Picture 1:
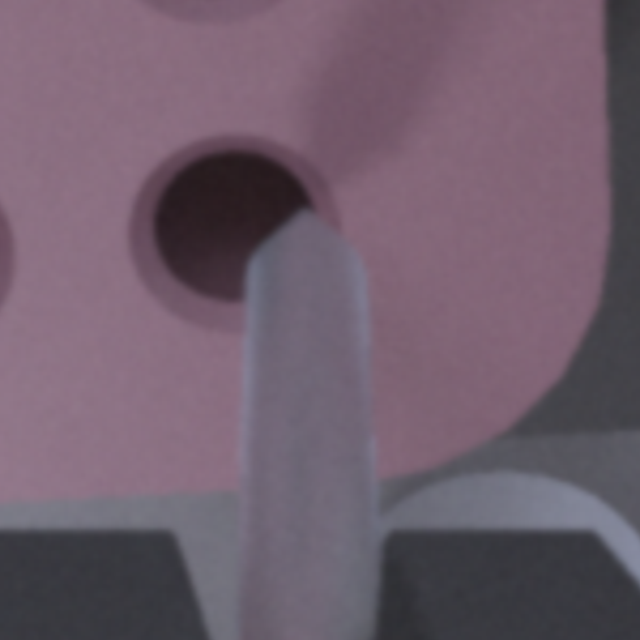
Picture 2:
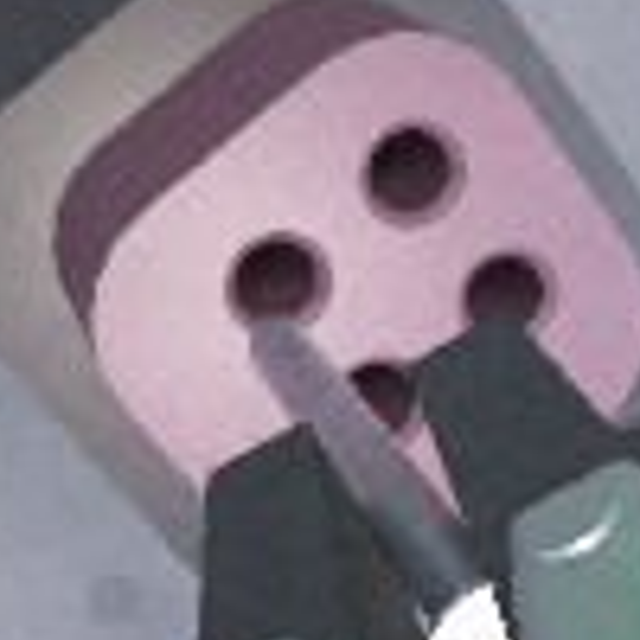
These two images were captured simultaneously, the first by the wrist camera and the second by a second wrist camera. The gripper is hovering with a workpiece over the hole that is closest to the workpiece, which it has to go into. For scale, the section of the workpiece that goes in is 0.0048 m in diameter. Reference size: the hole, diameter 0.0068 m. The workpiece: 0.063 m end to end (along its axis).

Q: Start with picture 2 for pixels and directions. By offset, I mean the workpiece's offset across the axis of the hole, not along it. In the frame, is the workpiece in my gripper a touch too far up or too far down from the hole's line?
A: down

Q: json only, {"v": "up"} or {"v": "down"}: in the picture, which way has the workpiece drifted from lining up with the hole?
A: {"v": "down"}

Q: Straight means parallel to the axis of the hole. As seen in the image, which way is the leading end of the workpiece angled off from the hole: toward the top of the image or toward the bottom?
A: bottom

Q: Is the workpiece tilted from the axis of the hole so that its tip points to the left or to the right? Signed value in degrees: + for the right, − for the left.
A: 1.2

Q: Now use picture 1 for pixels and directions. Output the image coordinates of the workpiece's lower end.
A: (305, 217)

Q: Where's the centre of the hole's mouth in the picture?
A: (234, 234)

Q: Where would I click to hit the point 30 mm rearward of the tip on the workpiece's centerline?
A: (308, 537)

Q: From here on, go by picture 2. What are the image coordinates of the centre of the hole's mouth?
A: (279, 285)

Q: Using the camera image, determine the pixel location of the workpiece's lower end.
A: (259, 322)

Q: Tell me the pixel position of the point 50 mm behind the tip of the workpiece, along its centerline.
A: (447, 570)

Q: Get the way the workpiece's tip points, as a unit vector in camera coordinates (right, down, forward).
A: [-0.12, -0.27, 0.96]

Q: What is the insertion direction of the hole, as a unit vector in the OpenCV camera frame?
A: [-0.14, -0.30, 0.94]

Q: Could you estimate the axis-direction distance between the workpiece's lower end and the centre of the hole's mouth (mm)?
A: 1.1 mm

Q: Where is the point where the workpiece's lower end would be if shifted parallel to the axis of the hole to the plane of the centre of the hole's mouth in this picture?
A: (256, 318)

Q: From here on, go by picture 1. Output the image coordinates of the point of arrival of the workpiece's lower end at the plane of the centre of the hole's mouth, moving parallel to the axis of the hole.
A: (305, 208)
